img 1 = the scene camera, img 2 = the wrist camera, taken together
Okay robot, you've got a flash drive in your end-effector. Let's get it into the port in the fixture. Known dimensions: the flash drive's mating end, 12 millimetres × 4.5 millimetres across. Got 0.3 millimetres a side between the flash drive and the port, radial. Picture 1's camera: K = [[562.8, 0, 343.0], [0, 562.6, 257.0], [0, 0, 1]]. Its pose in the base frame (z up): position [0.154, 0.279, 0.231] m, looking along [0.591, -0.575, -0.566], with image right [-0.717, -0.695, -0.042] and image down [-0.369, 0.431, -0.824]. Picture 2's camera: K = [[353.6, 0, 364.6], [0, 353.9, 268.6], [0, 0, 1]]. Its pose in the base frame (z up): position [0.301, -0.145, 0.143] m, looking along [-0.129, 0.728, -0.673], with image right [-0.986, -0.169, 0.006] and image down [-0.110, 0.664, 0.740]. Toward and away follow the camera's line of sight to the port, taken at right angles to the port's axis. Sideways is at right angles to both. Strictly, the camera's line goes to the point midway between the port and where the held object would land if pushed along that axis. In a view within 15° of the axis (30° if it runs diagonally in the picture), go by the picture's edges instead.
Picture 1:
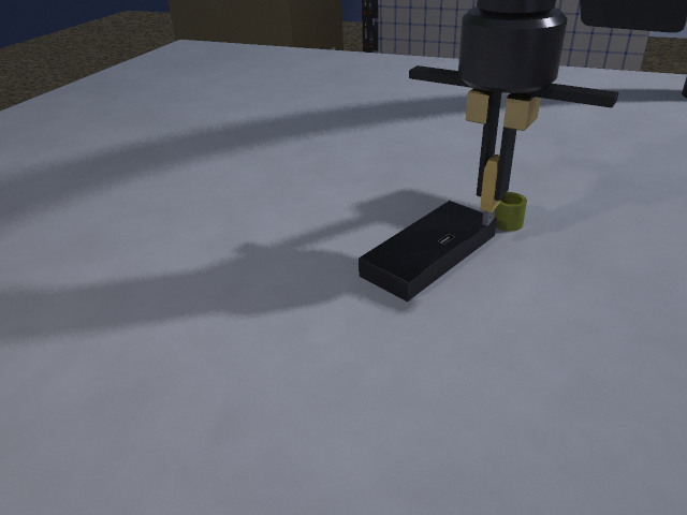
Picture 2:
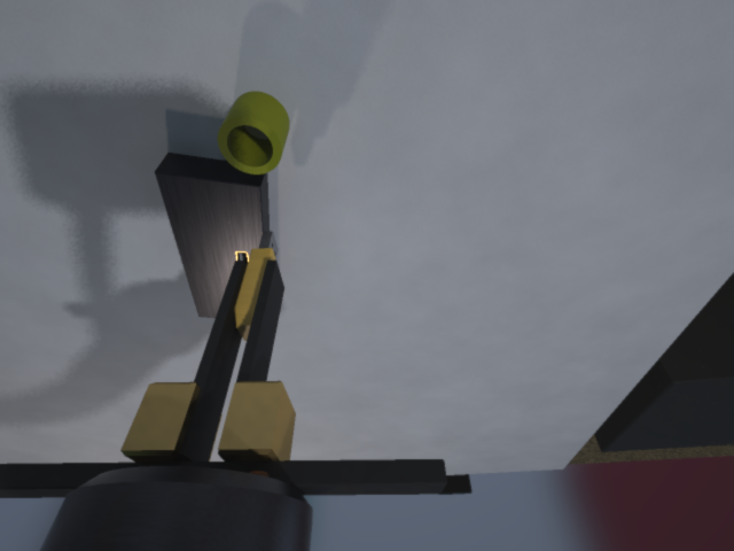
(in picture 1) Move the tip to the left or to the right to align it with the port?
left
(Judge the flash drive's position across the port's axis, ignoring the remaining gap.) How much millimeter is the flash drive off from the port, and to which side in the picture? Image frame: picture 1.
27.3 mm to the right
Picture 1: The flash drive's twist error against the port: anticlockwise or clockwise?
The twist error is anticlockwise.
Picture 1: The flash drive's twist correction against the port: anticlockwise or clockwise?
The twist correction is clockwise.
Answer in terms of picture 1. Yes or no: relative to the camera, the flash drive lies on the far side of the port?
Yes
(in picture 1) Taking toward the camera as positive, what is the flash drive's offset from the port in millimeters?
-13.4 mm
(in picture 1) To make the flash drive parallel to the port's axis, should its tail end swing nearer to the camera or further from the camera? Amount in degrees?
further, 1°
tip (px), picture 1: (488,221)
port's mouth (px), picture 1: (446,239)
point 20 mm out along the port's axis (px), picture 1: (448,214)
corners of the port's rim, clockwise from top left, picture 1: (438,241), (448,234), (454,236), (444,244)
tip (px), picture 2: (270,240)
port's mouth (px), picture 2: (242,260)
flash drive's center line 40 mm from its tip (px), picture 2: (253,314)
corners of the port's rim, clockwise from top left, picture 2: (236,251), (246,252), (248,269), (238,268)
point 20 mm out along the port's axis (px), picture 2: (233,290)
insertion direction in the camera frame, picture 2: [-0.01, -0.74, 0.67]
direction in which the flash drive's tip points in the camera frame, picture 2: [-0.01, -0.75, 0.66]
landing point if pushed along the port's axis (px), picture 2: (274,227)
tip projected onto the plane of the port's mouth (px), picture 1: (486,232)
